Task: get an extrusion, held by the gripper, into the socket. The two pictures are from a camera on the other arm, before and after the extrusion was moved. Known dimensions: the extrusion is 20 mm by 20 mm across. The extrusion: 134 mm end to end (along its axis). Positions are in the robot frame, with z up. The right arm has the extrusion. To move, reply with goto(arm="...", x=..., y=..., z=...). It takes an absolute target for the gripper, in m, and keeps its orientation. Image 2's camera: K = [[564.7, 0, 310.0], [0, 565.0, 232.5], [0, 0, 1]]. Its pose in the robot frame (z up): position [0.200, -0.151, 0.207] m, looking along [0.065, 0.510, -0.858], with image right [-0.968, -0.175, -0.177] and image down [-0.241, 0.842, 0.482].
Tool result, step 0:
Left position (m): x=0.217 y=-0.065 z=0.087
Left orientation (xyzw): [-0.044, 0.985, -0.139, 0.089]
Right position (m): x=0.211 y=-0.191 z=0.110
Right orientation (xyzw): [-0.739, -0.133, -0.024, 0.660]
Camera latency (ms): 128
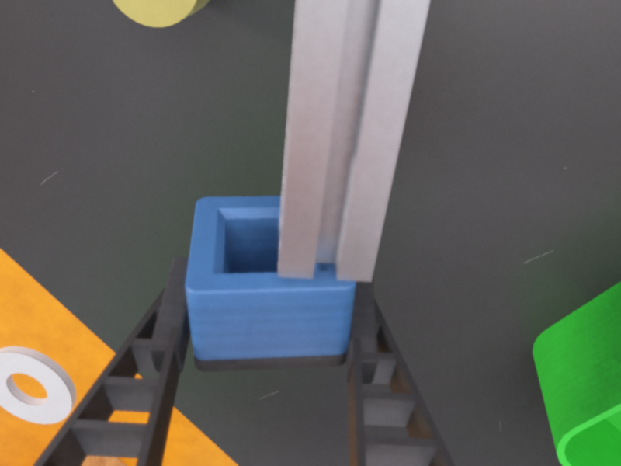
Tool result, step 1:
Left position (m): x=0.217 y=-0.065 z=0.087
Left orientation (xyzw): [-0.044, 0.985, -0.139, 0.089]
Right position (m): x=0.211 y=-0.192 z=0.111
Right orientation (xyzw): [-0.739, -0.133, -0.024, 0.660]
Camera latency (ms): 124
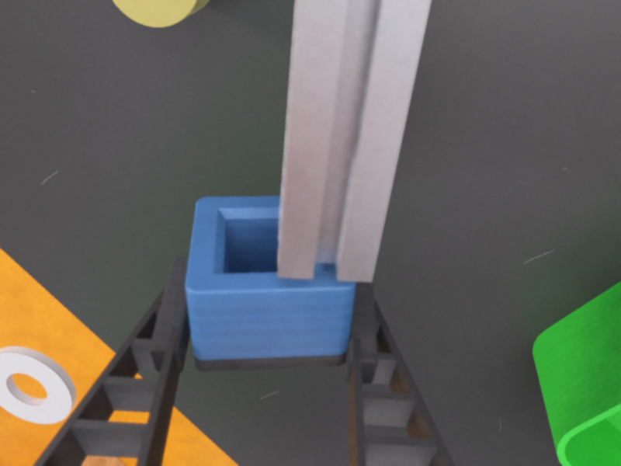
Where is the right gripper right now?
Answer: x=0.211 y=-0.192 z=0.111
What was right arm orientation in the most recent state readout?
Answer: [-0.739, -0.133, -0.024, 0.660]
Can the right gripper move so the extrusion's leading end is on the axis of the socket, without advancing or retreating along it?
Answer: goto(arm="right", x=0.224, y=-0.191, z=0.107)
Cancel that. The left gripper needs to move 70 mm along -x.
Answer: goto(arm="left", x=0.147, y=-0.065, z=0.087)
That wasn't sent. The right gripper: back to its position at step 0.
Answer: goto(arm="right", x=0.211, y=-0.191, z=0.110)
